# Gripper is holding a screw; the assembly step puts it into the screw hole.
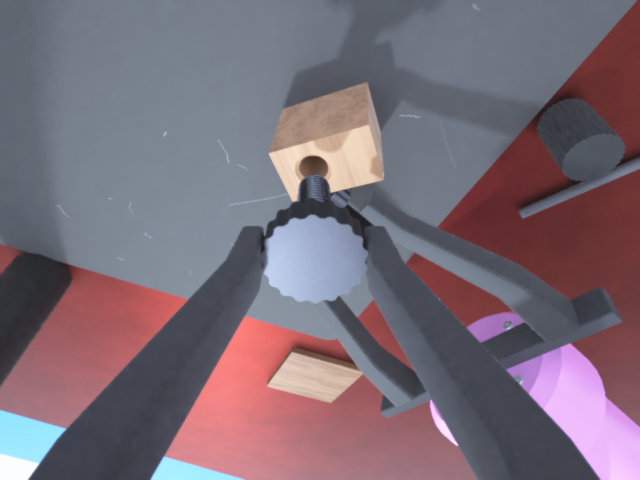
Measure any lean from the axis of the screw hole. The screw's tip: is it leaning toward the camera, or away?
away

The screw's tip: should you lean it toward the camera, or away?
toward

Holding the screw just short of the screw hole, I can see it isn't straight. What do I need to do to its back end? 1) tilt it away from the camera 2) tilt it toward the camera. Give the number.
1

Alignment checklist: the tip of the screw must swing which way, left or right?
right

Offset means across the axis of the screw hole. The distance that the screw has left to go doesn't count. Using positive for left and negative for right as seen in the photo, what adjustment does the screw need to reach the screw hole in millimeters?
+1.3 mm

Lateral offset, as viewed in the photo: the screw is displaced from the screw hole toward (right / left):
Right

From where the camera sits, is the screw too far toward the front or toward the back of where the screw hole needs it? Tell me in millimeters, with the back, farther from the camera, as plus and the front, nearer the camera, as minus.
-5.3 mm

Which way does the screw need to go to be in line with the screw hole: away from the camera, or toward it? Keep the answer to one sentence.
It needs to go away from the camera.
